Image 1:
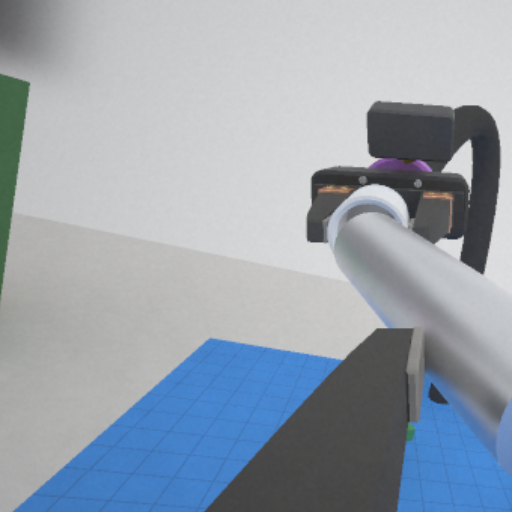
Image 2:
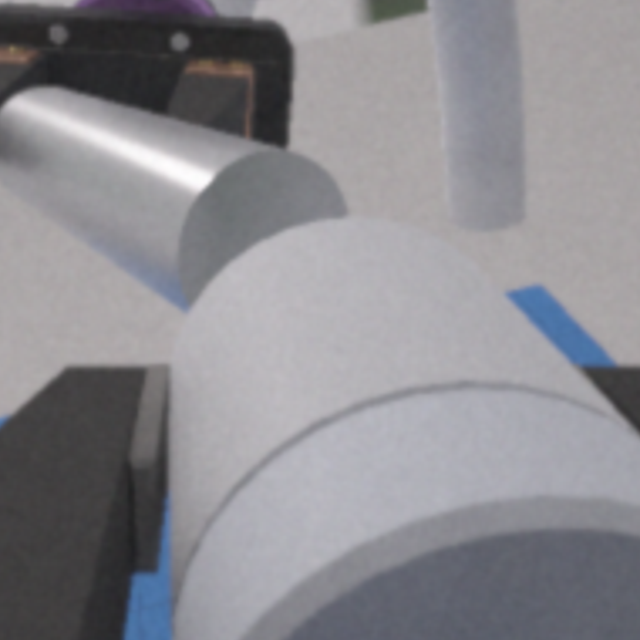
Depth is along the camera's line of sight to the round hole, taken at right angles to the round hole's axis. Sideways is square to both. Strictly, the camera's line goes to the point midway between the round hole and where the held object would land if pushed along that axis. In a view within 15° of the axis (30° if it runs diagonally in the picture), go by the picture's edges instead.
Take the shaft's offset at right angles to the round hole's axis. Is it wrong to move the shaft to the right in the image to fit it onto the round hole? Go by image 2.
No

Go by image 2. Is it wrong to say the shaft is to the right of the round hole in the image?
Yes

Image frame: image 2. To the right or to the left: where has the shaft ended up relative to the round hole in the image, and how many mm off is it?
To the left, 2.6 mm

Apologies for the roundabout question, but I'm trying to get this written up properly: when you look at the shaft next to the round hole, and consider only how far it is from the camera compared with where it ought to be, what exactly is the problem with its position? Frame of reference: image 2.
It's too close to the camera

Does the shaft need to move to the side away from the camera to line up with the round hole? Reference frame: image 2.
Yes

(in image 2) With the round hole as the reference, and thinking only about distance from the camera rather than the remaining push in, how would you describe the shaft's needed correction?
Further from the camera

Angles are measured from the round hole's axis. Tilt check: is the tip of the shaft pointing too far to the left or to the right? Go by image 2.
right

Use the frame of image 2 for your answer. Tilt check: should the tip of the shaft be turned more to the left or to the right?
left
